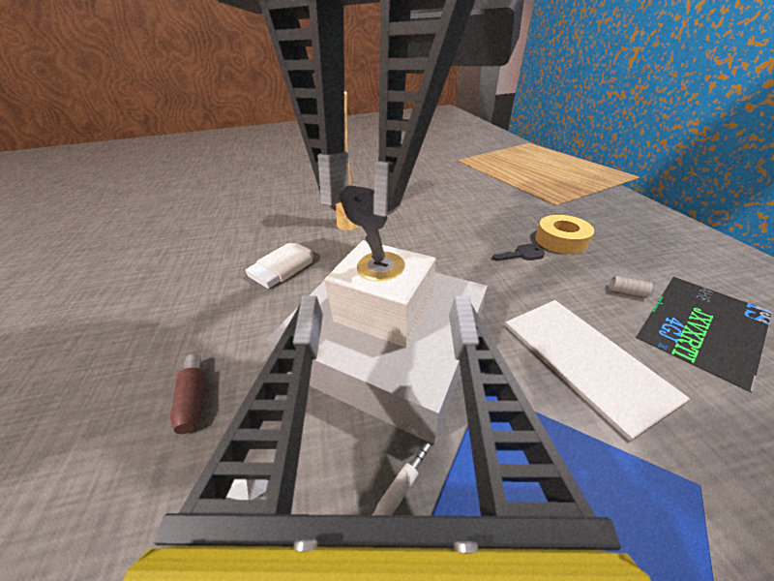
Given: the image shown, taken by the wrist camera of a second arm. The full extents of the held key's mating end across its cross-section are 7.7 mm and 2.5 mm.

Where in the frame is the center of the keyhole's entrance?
(380, 264)

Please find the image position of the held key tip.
(378, 260)

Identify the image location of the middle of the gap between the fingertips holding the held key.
(360, 206)

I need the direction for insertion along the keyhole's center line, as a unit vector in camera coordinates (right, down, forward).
[0.05, 0.75, 0.66]

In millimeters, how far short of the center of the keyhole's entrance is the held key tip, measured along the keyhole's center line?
0.5 mm

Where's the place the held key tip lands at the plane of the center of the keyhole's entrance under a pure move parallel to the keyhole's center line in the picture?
(378, 261)

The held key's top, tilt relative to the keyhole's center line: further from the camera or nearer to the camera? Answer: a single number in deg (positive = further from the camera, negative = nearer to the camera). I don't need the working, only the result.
-14

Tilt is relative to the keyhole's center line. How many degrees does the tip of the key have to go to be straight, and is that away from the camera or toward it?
14°, toward the camera

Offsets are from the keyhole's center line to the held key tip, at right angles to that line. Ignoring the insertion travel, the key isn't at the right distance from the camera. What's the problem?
It's too far from the camera.

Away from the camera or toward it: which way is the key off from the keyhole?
away
